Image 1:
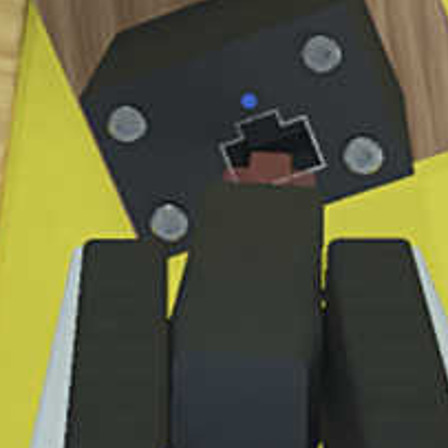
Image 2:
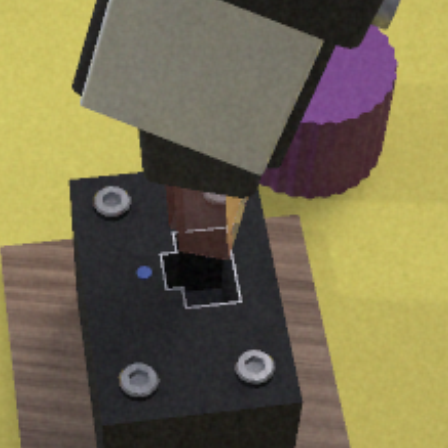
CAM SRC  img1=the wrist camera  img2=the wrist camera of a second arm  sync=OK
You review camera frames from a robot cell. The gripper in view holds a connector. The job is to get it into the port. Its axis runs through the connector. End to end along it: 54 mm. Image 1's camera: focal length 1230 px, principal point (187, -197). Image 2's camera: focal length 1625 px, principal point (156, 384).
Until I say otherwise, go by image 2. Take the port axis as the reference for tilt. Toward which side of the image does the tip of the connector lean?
Right

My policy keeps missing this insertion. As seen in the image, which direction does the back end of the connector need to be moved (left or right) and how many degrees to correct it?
Right, 4 degrees

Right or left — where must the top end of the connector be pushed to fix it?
It must be pushed to the right.

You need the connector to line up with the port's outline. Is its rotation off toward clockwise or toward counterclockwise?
It's off toward clockwise.

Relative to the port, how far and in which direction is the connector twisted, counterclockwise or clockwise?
It's twisted 23° clockwise.

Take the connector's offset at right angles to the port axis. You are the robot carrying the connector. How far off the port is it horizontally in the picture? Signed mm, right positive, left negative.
+0.7 mm
